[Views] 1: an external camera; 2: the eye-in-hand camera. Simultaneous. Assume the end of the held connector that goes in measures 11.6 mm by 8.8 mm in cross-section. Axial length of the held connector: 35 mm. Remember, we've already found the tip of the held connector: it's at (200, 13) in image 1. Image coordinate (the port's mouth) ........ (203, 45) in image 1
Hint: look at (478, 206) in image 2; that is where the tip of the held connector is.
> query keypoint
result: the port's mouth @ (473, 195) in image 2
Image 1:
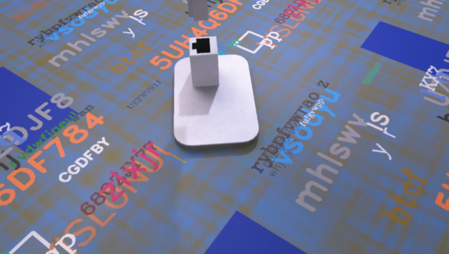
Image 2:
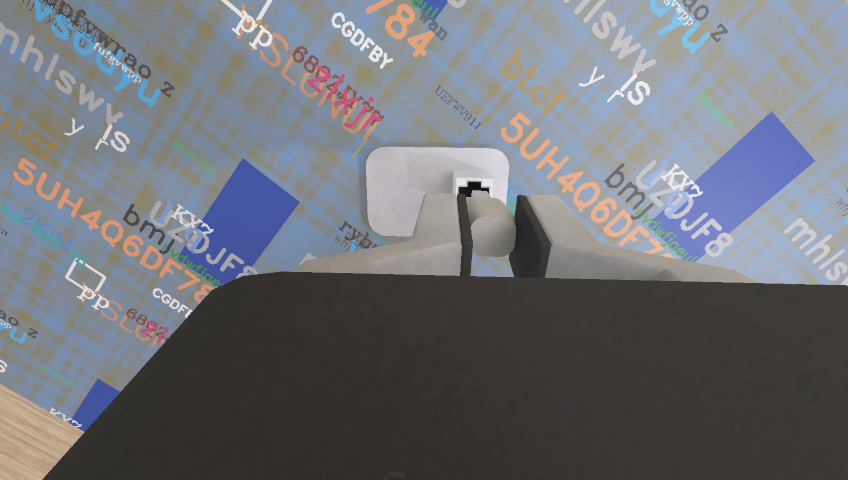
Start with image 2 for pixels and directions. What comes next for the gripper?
It's lined up and straight, so push it straight in.

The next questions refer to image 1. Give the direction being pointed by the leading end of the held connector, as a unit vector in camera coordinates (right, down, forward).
[0.02, 0.65, 0.76]

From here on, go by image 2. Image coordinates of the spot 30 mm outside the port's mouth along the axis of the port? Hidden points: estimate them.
(482, 214)

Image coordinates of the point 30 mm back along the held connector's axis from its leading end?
(489, 231)

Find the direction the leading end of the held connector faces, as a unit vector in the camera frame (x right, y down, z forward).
[0.04, -0.31, 0.95]

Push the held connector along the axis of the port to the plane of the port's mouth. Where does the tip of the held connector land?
(473, 195)

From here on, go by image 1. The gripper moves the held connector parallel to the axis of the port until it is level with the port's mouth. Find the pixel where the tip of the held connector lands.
(203, 45)
